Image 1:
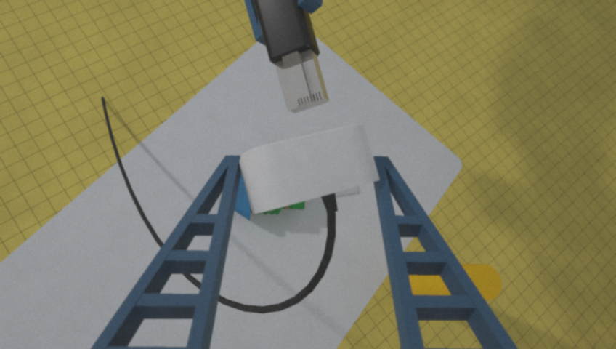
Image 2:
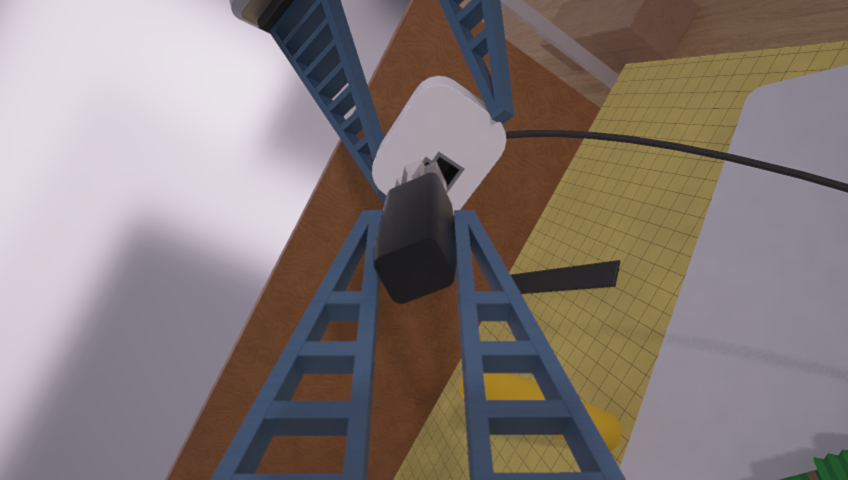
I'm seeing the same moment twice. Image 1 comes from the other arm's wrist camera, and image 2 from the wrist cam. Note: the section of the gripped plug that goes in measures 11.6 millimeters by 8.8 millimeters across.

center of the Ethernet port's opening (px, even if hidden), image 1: (313, 142)
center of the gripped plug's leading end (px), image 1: (308, 106)
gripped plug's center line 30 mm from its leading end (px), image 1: (283, 11)
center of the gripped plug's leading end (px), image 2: (421, 180)
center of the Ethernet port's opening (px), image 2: (437, 179)
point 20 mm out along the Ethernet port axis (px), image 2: (438, 205)
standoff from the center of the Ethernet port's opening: 10.3 mm
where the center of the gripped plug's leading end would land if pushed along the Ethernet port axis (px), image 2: (422, 168)
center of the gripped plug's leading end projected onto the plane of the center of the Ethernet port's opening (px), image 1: (317, 139)
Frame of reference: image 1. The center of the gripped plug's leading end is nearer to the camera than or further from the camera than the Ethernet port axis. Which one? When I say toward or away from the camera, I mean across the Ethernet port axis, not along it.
nearer
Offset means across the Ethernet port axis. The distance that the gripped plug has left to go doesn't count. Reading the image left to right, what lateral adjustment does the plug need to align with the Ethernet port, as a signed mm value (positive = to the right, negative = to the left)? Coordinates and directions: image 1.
-1.4 mm
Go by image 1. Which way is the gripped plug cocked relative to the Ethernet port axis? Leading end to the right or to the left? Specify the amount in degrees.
0.0°
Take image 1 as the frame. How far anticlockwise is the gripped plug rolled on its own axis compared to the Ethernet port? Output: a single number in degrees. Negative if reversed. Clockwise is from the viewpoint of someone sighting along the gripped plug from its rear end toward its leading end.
-31.7
